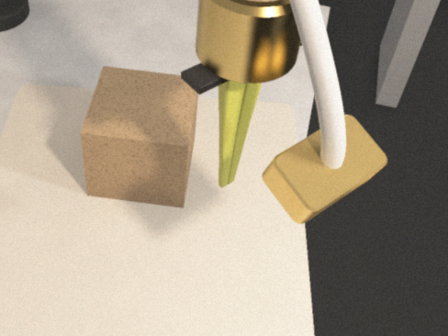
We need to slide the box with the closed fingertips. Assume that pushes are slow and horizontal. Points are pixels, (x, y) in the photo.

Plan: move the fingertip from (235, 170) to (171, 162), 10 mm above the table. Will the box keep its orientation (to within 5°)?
Yes.
